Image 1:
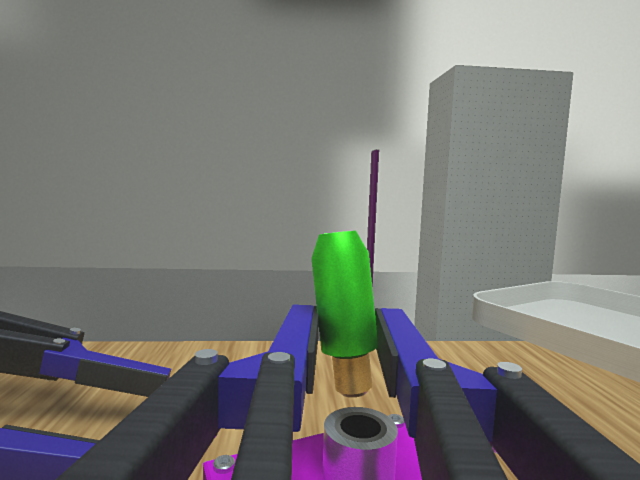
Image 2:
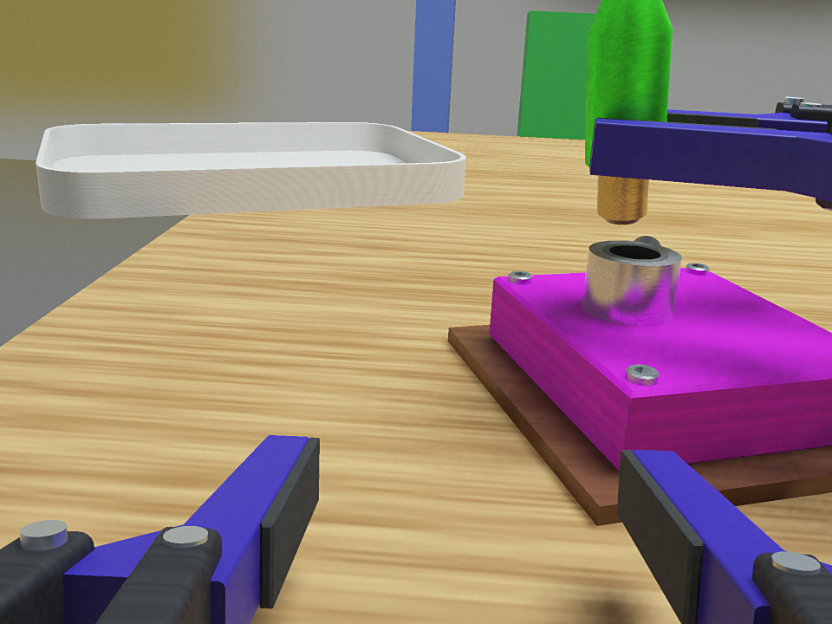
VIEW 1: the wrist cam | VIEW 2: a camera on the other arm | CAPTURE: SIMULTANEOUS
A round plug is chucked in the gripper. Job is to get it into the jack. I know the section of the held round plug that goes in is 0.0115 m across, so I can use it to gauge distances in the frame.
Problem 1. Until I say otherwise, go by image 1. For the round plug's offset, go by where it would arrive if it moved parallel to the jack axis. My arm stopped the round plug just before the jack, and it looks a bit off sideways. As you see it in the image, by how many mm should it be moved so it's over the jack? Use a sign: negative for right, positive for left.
-2 mm
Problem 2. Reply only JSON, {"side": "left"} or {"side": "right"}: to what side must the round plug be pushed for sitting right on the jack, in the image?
{"side": "right"}
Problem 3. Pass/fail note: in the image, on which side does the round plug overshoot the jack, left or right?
Left
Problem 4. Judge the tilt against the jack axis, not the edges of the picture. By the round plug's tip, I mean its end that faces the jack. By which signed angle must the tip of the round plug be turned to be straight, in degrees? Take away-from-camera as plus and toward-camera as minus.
+4.8°
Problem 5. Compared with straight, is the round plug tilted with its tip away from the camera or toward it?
It's tilted with its tip toward the camera.
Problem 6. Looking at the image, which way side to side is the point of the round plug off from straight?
Right
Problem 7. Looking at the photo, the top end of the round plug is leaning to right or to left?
left
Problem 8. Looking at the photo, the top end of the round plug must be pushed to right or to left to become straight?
right
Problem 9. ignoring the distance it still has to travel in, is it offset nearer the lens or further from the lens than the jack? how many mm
further from the lens, 4 mm
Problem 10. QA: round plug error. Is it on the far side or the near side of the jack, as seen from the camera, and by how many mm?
Far side, 4 mm
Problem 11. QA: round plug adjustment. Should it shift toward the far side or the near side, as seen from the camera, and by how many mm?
Near side, 4 mm
